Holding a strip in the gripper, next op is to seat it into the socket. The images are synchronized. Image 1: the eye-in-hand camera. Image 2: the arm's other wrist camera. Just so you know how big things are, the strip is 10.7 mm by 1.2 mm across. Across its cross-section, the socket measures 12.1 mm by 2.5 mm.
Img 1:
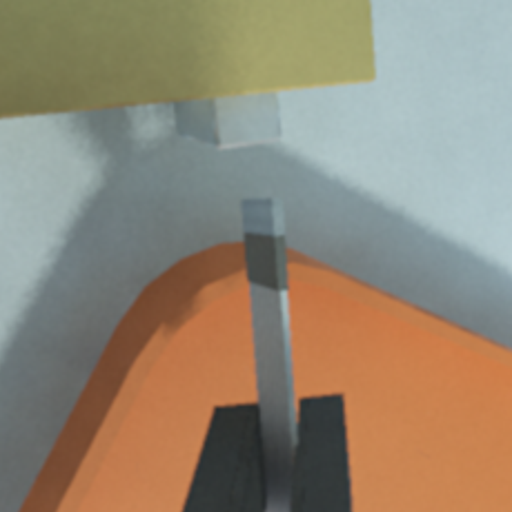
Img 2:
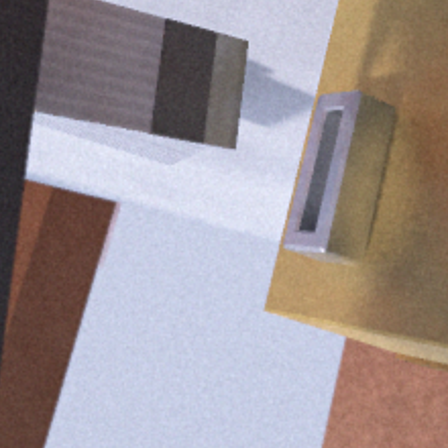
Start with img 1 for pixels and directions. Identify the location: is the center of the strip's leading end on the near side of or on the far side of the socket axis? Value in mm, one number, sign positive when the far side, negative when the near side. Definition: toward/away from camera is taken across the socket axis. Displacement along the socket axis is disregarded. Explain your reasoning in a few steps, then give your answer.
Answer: Img 1: tip at (260, 198), socket at (225, 138)
Img 2: tip at (238, 94), socket at (319, 168)
Let g be the gap along the axis, d the offset away from img 1's camera, and s the offset to the right in img 1
s ≈ 3.0 mm
In img 1 it looks 7.3 mm out along the axis: 0.99 g - 0.12 d = 7.3
In img 2 it looks -3.6 mm across the axis (down is positive): -0.85 d + 0.52 s = -3.6
Solving: g = 8.1 mm, d = 6.1 mm
Answer: 6.1
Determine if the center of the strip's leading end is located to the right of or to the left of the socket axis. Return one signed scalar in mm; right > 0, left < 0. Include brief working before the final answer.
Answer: Tip at (260, 198), socket at (225, 138)
Gap along the axis ≈ 8.1 mm
Pushed straight in, it lands at (253, 129)
Its miss has a component of 28.3 px right
Scale that way ≈ 9.47 px/mm
Offset = 28.3 / 9.47 = 3.0 mm
Answer: 3.0
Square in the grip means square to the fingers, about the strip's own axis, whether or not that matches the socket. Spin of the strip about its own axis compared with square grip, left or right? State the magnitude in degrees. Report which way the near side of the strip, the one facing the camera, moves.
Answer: Right, 26°
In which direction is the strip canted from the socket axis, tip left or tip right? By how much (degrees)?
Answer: Right, 2°
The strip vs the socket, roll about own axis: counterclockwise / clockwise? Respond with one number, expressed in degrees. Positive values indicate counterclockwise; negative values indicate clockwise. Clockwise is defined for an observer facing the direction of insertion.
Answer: 0
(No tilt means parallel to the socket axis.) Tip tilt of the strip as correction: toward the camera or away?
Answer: As correction, the tip should be tilted 11° toward the camera.
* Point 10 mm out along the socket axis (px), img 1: (236, 231)
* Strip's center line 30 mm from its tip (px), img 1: (279, 460)
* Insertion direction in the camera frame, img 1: [-0.07, -0.98, -0.18]
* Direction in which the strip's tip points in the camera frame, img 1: [-0.08, -1.00, 0.02]
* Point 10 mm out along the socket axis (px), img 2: (237, 134)
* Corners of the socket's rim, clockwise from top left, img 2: (325, 109), (341, 108), (313, 230), (296, 229)
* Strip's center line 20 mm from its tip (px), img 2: (61, 53)
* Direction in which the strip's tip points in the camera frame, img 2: [0.78, 0.21, 0.59]
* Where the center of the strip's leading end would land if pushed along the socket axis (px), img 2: (301, 122)
